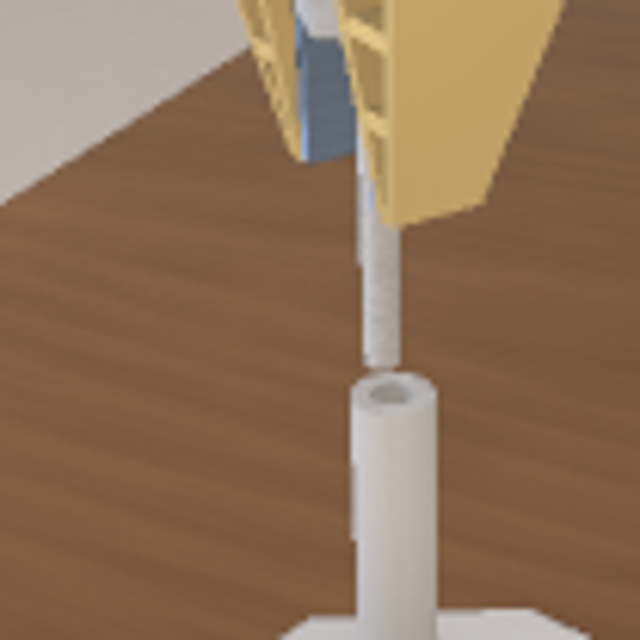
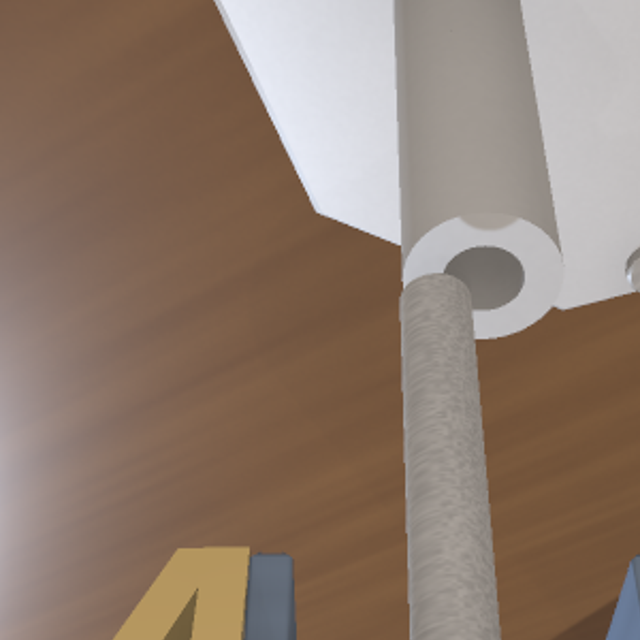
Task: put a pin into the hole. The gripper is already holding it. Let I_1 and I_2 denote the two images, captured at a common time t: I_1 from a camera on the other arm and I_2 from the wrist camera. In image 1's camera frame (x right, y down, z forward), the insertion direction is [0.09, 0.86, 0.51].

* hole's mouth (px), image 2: x=483, y=279
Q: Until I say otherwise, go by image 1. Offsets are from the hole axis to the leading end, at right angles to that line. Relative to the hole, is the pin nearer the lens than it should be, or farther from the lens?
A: Farther
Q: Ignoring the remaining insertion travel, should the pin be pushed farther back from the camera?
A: No.
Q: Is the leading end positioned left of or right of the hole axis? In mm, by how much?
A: 1 mm left
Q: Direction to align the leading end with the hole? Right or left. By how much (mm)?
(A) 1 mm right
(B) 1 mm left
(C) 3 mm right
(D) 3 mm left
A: A
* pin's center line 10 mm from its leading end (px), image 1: x=381, y=292
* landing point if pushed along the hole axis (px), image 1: x=383, y=381
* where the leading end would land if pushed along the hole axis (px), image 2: x=434, y=271
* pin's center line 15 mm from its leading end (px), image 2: x=445, y=471
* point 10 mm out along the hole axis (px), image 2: x=493, y=381
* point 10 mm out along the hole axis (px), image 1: x=390, y=325
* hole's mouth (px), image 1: x=392, y=393
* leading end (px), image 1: x=383, y=360
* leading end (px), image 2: x=435, y=301
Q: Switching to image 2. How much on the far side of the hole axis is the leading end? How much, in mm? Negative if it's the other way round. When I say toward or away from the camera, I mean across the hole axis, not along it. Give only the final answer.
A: -1
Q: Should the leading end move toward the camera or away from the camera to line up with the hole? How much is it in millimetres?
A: 1 mm away
